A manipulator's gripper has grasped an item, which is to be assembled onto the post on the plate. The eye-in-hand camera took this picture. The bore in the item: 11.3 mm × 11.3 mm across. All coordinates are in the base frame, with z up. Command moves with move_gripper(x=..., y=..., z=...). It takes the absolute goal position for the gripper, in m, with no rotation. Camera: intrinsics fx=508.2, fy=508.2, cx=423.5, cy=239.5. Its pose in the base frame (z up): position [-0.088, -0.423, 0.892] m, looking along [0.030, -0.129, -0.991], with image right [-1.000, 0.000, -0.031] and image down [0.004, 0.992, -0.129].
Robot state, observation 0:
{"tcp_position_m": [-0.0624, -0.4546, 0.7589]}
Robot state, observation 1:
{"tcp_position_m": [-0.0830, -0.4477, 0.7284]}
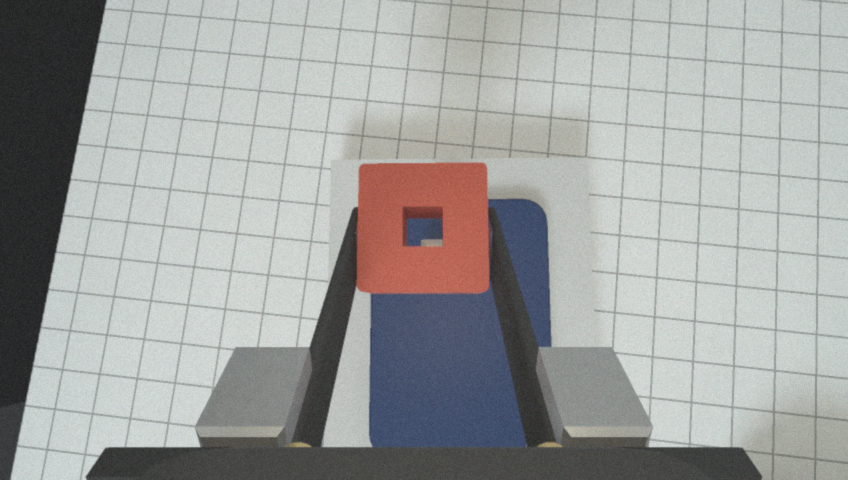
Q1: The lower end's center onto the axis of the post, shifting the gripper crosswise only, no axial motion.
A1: move_gripper(x=-0.0851, y=-0.4441, z=0.7284)
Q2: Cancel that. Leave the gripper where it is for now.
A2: move_gripper(x=-0.0830, y=-0.4477, z=0.7284)
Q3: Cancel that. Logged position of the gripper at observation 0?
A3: [-0.0624, -0.4546, 0.7589]
